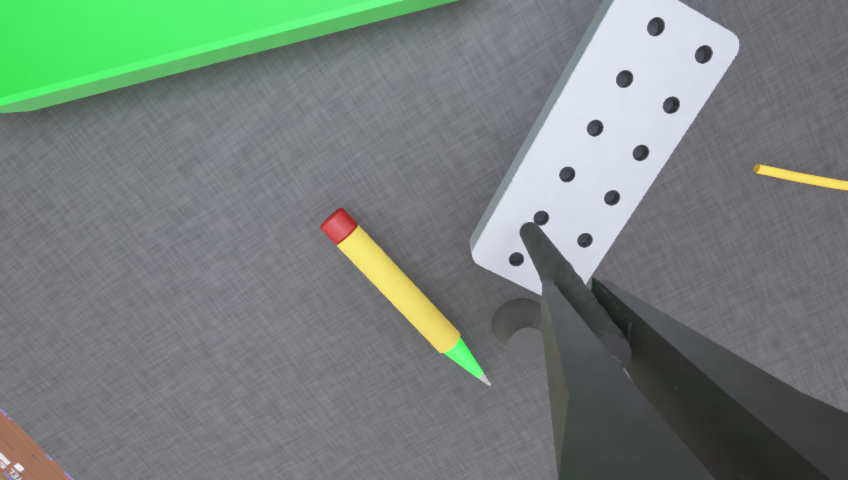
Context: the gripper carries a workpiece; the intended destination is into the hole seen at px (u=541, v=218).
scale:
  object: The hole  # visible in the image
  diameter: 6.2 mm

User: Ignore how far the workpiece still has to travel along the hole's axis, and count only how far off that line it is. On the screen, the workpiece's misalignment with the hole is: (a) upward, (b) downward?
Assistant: (a) upward

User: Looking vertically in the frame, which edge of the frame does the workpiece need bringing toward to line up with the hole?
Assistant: The bottom edge

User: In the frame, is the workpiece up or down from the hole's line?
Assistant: It's up from the line in the frame.

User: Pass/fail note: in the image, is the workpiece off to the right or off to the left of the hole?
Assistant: Off to the left

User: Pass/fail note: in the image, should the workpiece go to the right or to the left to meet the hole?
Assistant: To the right

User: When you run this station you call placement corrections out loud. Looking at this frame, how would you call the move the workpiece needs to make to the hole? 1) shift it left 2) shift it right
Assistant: 2
